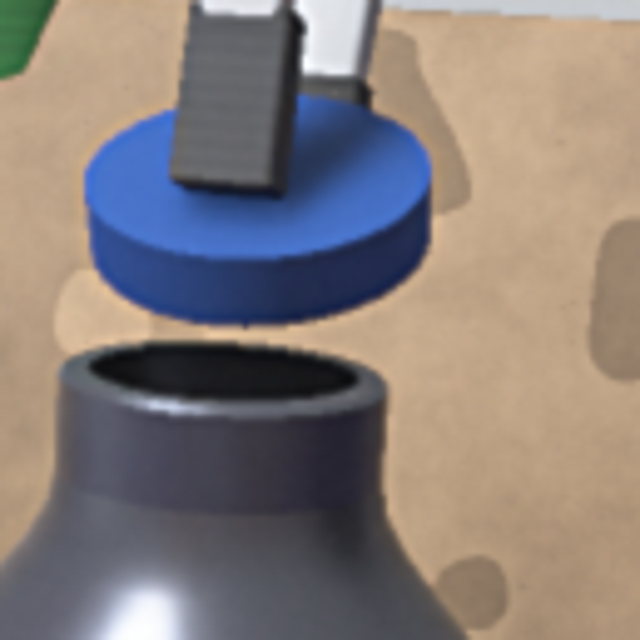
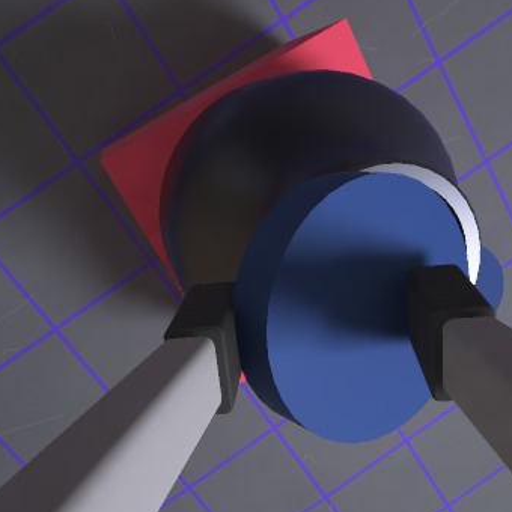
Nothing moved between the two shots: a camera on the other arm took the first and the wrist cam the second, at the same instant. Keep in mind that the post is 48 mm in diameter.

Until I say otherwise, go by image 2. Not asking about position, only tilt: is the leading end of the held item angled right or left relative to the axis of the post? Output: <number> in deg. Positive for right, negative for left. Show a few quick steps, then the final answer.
Leading end at (339, 301)
10 mm back along its center line: (373, 311)
If it were straight, that would be at (356, 316)
The difference has a component of 18.3 px right
At about 5.02 px/mm, that's 18.3 / 5.02 = 3.6 mm
Its back end leans asin(3.6 / 10) = 21° that way, so its leading end points left
So: -21

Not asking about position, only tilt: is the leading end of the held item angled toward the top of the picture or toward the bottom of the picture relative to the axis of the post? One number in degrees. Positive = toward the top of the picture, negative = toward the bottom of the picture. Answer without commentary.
-3

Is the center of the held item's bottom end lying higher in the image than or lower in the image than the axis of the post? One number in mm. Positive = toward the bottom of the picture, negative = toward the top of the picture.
2.9

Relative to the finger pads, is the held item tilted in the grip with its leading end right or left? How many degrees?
38° left

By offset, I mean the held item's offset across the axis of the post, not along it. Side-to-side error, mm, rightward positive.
-17.7 mm
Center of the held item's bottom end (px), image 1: (261, 239)
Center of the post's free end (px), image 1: (224, 371)
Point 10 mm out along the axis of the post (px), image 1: (227, 302)
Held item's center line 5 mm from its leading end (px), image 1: (259, 210)
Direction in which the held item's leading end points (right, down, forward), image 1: [0.03, 0.83, 0.56]
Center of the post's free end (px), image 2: (388, 266)
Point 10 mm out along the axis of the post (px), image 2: (407, 276)
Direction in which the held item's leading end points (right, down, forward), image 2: [-0.55, -0.19, 0.81]
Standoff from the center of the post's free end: 16.7 mm
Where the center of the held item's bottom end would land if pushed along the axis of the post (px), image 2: (314, 282)
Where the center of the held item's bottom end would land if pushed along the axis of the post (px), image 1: (255, 349)
